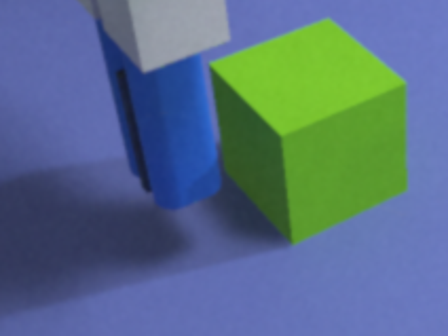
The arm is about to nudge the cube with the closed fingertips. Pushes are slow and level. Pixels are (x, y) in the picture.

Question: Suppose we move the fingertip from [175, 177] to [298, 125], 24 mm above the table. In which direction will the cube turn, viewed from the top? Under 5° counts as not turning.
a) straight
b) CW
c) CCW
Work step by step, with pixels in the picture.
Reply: In the picture, it goes mostly right.
The center of mass is at [311, 129]. Projected to the push's height, it's at [310, 121].
The push's line passes through the center of mass.
Pushing right, through the center of mass, slides it with almost no turn.
Answer: a
